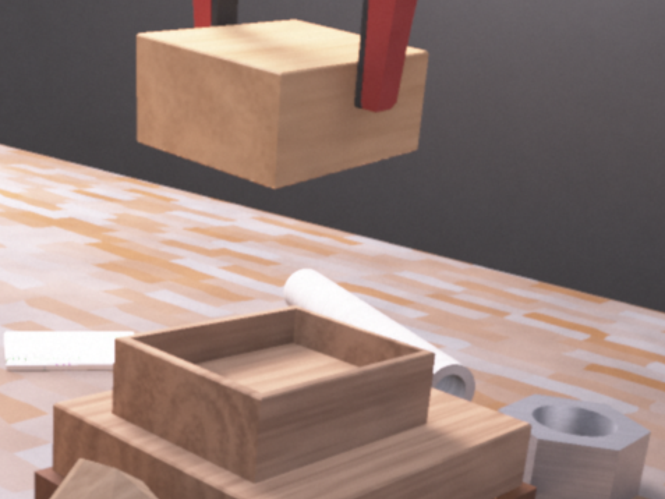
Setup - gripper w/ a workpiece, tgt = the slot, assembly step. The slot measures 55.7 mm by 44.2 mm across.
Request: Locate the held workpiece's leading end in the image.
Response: (283, 146)
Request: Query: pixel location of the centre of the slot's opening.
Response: (281, 344)
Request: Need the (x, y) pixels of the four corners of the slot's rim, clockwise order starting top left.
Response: (129, 337), (296, 308), (422, 351), (261, 392)
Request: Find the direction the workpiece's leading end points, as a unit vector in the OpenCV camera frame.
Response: [-0.11, 0.88, 0.46]
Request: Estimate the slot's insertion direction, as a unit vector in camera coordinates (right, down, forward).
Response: [-0.12, 0.94, 0.31]
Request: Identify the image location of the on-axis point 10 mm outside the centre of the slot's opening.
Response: (284, 304)
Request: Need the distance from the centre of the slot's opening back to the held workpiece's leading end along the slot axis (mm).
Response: 45
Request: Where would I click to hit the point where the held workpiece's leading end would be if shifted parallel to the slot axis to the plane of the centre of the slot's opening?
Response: (269, 321)
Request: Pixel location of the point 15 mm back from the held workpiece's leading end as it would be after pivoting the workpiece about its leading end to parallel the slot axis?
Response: (288, 83)
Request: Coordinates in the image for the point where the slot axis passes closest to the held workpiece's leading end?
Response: (296, 157)
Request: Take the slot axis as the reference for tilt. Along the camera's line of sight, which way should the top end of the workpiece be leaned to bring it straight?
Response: Away from the camera
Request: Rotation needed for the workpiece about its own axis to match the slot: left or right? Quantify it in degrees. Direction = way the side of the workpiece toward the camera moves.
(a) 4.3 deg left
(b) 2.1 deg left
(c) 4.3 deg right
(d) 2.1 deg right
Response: a
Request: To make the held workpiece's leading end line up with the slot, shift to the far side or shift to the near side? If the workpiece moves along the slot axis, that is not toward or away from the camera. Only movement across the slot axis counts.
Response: Near side
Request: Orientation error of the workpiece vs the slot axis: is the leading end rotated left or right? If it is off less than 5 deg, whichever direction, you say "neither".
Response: neither
